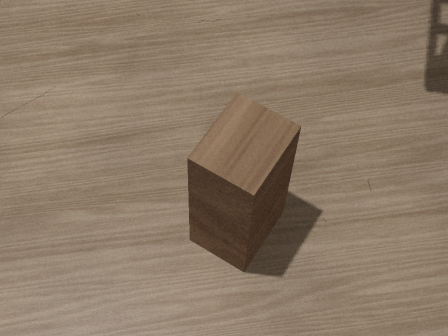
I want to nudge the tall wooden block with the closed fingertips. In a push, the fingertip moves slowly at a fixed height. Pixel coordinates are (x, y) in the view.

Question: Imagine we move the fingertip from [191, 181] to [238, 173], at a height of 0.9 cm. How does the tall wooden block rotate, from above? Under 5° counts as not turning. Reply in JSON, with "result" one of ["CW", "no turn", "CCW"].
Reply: {"result": "CW"}
